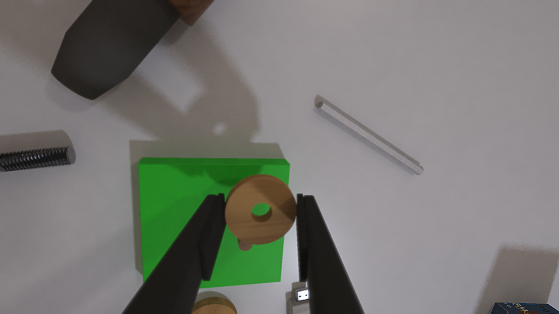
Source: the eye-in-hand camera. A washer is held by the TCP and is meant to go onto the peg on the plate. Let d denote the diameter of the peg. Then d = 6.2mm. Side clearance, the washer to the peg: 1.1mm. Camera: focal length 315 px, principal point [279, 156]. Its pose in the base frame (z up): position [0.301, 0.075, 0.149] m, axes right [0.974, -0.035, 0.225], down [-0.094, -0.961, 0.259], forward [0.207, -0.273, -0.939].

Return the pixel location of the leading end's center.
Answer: [260, 206]
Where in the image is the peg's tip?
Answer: [245, 244]
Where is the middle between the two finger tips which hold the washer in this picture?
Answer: [261, 208]
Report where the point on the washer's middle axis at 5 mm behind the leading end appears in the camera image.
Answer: [261, 211]
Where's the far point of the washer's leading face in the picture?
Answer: [268, 235]
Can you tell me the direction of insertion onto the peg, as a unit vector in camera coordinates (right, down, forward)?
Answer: [-0.22, -0.26, 0.94]
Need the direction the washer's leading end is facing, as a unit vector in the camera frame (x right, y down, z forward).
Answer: [-0.17, -0.29, 0.94]
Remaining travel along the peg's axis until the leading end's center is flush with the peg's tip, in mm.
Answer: 5.3 mm
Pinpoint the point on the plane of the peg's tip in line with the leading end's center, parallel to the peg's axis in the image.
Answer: [257, 201]
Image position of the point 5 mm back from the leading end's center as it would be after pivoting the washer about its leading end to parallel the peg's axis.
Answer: [262, 211]
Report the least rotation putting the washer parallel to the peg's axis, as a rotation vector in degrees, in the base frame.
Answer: [-1, 3, 0]
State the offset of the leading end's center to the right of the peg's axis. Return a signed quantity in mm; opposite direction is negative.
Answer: 10.6
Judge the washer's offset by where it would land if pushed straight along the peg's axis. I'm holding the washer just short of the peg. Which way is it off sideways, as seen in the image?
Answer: Right.
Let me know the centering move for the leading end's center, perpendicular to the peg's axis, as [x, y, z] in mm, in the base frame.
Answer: [-6.5, -19.9, 0.0]
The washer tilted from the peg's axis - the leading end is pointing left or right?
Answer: Right
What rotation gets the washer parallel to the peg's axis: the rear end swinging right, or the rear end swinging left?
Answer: Right
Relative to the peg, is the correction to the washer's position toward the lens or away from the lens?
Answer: Away from the lens
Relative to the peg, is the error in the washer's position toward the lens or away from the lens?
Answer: Toward the lens
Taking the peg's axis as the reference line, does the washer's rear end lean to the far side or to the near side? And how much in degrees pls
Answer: 1° to the far side
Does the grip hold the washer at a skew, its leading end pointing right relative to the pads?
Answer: No
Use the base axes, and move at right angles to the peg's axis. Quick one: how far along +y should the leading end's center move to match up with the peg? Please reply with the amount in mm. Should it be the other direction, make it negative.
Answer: -19.9
